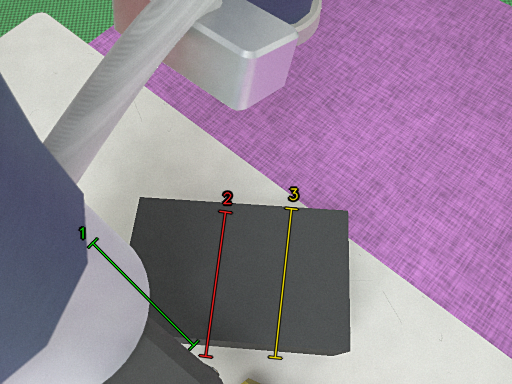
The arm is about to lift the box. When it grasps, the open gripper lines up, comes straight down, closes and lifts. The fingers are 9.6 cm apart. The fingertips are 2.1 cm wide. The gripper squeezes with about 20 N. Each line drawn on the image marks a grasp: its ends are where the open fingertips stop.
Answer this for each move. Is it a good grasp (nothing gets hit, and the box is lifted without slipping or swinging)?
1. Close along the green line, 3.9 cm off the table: No
